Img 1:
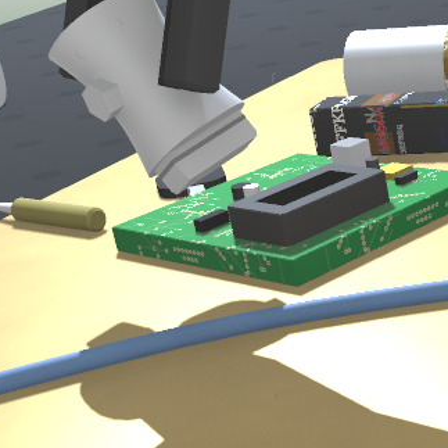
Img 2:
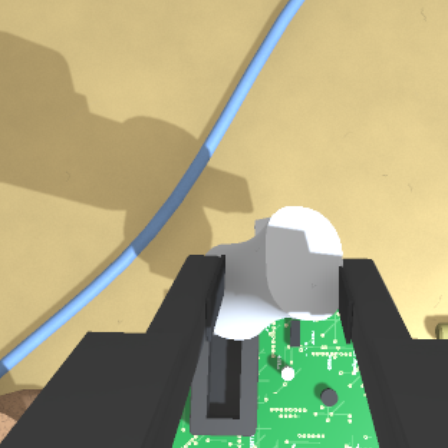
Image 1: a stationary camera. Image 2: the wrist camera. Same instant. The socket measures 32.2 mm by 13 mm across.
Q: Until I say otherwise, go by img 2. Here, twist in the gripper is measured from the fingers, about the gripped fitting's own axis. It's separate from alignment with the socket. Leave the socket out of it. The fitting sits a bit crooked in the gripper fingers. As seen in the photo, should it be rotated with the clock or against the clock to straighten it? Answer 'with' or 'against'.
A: with

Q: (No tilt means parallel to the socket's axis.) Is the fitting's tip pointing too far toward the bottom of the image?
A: Yes

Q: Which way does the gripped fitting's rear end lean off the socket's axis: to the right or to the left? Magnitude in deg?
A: Right, 33°

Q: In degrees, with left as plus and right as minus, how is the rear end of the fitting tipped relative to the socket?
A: -33°

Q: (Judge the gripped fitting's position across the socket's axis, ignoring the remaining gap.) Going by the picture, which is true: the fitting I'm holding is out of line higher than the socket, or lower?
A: higher

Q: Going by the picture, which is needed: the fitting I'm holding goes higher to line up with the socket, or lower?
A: lower

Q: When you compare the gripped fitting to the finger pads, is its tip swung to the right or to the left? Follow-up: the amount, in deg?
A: Left, 33°
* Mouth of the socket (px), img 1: (307, 187)
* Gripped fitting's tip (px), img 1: (217, 164)
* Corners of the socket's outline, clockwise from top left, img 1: (254, 201), (329, 170), (358, 173), (283, 205)
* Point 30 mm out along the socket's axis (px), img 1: (288, 91)
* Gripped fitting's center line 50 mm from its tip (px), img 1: (103, 26)
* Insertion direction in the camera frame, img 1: [0.12, 0.90, 0.43]
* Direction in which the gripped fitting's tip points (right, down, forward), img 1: [0.63, 0.77, 0.14]
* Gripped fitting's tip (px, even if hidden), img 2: (223, 295)
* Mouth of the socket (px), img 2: (224, 376)
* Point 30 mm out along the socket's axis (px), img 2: (215, 385)
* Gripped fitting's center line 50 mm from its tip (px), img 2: (302, 263)
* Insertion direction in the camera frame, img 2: [0.00, 0.12, 0.99]
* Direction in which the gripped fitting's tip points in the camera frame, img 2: [-0.55, 0.25, 0.80]
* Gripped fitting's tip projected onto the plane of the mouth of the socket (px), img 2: (227, 297)
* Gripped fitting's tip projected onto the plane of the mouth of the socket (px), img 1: (229, 219)

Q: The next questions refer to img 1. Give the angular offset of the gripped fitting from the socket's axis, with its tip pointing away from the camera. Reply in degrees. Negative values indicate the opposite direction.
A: -21

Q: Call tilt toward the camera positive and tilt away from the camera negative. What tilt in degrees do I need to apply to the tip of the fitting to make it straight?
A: -21°

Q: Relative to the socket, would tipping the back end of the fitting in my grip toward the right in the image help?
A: Yes

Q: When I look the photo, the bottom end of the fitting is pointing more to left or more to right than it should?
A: right
